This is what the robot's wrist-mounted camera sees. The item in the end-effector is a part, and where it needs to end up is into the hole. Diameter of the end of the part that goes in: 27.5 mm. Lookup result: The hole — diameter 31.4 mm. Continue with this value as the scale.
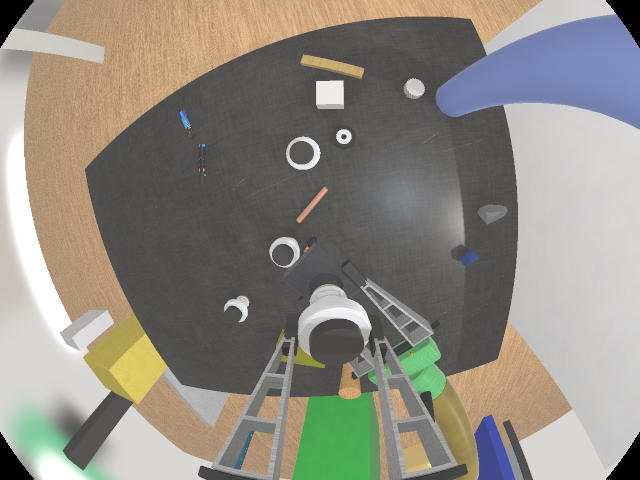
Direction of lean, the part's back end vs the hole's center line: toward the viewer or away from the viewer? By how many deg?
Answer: 0°
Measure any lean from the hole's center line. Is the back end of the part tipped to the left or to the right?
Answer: right
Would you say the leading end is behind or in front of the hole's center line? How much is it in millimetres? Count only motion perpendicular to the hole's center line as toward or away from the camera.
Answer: 1.6 mm behind
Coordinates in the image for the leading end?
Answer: x=327, y=297
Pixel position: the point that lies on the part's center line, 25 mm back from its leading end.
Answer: x=331, y=315
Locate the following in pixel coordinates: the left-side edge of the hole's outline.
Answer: x=308, y=288
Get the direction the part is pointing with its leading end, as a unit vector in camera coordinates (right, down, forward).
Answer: [-0.07, -0.35, 0.93]
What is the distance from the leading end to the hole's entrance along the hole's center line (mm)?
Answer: 11.3
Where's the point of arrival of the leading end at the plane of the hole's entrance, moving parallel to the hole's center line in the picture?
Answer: x=327, y=289
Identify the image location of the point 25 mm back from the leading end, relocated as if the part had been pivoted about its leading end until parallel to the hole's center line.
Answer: x=327, y=315
